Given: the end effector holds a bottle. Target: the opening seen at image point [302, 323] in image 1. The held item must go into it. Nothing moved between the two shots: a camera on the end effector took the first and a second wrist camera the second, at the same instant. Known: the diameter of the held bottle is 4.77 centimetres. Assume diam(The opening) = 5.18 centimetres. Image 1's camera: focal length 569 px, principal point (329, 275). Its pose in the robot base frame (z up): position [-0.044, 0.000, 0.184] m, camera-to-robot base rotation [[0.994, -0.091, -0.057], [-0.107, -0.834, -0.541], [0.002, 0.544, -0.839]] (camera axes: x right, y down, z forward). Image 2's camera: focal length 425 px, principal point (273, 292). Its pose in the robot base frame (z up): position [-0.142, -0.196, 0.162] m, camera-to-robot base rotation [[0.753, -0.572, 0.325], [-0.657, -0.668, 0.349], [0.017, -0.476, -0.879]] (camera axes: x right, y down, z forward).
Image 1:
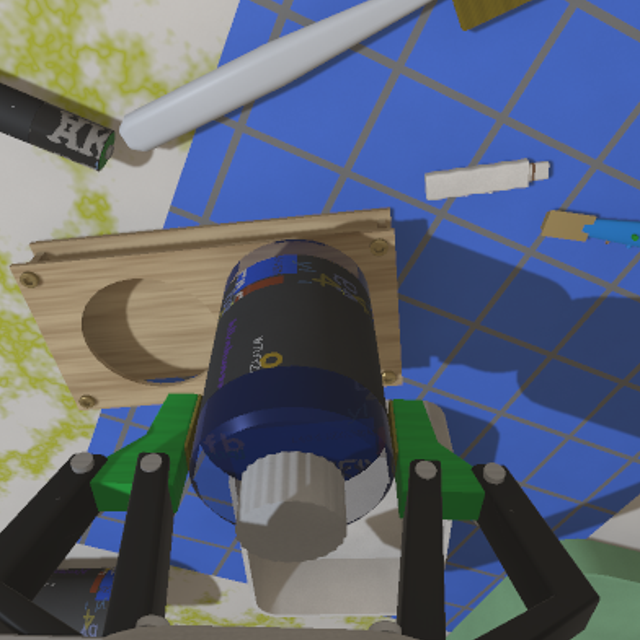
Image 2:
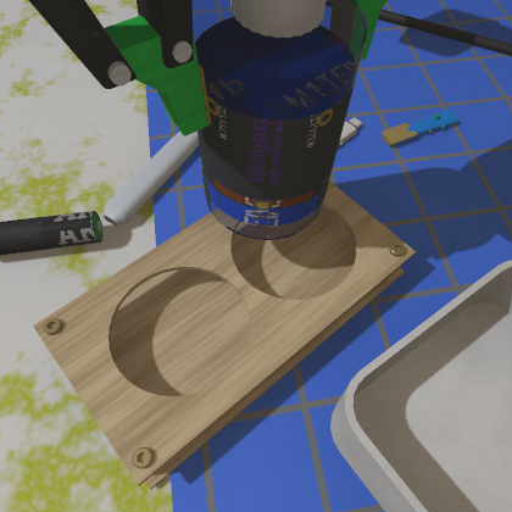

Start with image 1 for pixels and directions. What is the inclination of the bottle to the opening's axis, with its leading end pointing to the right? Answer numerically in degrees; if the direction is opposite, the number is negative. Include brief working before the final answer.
Leading end at (297, 297)
50 mm back along its center line: (294, 413)
If it were straight, that would be at (288, 408)
The difference has a component of 6.3 px to the right
At about 3.86 px/mm, that's 6.3 / 3.86 = 1.6 mm
Its back end leans asin(1.6 / 50) = 2° that way, so its leading end points to the left
Answer: -2
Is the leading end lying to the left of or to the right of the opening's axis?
left
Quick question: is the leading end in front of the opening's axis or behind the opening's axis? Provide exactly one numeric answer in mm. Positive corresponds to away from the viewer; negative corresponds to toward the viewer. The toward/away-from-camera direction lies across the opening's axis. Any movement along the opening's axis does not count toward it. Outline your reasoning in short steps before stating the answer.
Image 1: leading end at (297, 297), opening at (302, 323)
Image 2: leading end at (264, 193), opening at (293, 244)
Let g be the gap along the axis, d the offset away from image 1's camera, and s the offset to the right in image 1
s ≈ -2.3 mm
In image 1 it looks -8.6 mm out along the axis: 0.61 g + 0.79 d + 0.01 s = -8.6
In image 2 it looks 18.9 mm out along the axis: 0.58 g - 0.66 d + 0.48 s = 18.9
Solving: g = 11.8 mm, d = -20.0 mm
Answer: -20.0
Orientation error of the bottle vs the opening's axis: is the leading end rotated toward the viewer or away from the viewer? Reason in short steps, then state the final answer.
If it were straight, the bottle would be seen about 35° from end-on
It's seen about 37° from end-on
Its back end leans 37 - 35 = 2° away from the viewer, so its leading end points toward the viewer
Answer: toward
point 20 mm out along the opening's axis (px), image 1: (299, 359)
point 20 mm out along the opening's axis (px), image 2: (297, 213)
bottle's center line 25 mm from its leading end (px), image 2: (268, 146)
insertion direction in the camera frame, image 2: [-0.02, 0.48, 0.88]
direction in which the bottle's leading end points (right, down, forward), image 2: [-0.06, 0.46, 0.88]
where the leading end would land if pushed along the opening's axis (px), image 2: (264, 212)
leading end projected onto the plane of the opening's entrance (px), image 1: (298, 277)
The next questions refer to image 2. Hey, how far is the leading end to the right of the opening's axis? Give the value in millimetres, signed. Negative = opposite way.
-12.8
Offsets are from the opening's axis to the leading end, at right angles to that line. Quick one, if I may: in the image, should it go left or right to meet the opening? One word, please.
right
